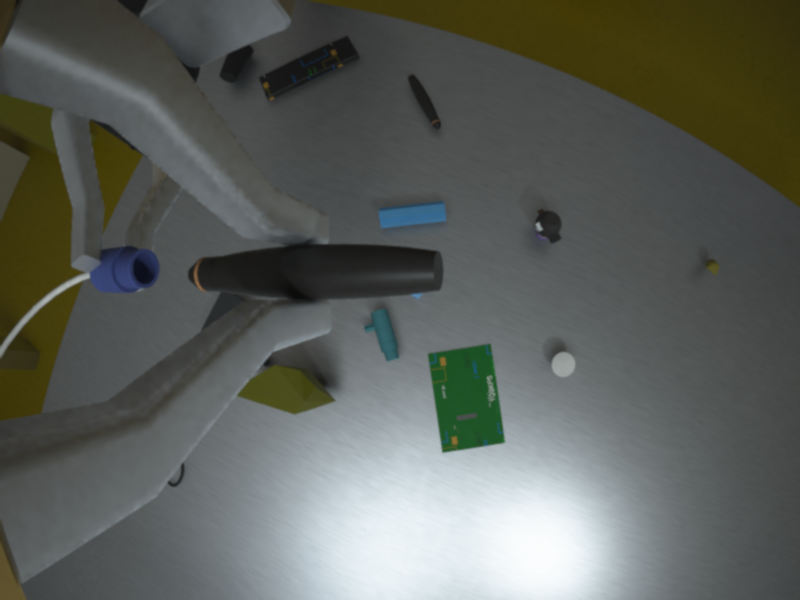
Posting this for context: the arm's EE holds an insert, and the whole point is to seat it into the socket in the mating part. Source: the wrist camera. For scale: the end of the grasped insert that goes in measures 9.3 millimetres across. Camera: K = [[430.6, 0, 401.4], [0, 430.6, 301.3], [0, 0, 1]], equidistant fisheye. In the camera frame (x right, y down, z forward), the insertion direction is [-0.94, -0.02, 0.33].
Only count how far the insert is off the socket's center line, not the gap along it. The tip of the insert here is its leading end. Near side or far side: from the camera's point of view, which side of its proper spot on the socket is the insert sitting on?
Near side
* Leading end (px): x=193, y=274
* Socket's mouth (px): x=145, y=268
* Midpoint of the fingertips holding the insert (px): x=313, y=273
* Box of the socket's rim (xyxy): [132, 252, 156, 284]
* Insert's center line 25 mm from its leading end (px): x=263, y=272
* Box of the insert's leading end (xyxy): [187, 266, 199, 283]
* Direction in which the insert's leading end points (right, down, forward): [-0.94, -0.02, 0.33]
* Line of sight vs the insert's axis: 43°
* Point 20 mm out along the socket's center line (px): x=185, y=266
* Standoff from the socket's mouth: 24.3 mm
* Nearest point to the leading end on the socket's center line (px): x=195, y=265
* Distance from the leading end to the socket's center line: 2.5 mm
